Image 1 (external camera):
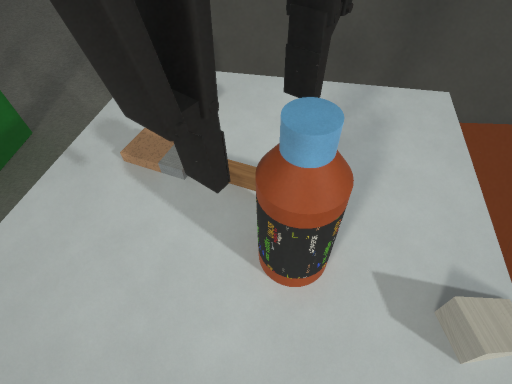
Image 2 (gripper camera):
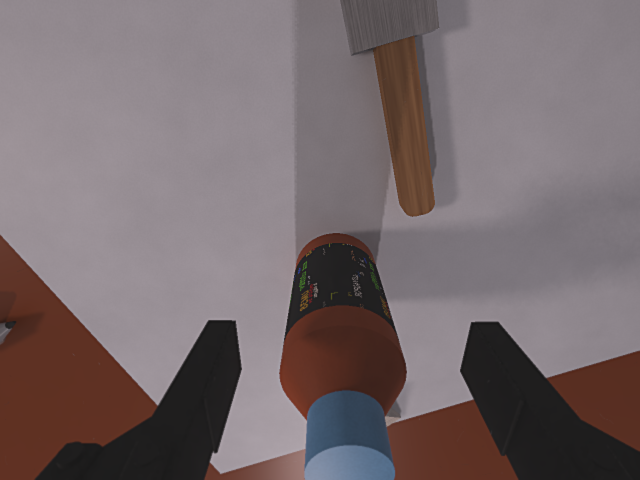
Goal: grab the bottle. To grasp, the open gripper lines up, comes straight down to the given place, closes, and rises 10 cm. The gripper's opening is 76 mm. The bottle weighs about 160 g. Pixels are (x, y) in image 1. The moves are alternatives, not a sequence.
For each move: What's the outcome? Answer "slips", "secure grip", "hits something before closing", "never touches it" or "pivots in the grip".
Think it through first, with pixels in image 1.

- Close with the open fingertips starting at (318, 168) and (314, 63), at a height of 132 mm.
Way in: clear.
Between the pads: nothing. They close 3 mm short of it.
Answer: never touches it

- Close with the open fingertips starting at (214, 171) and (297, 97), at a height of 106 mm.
Way in: clear.
Between the pads: nothing. They close 4 mm to the side of it.
Answer: never touches it

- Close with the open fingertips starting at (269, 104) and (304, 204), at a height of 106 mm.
Way in: clear.
The fingers overlap it by 23 mm from their tips.
Width at the pads: 30 mm
Once gripped, the pads press on it about 20° from head-on.
Weight: about 160 g
Center of mass: (298, 213), 7 mm horizontally from the middle of where it's gripped
The pads can hold that.
Answer: secure grip
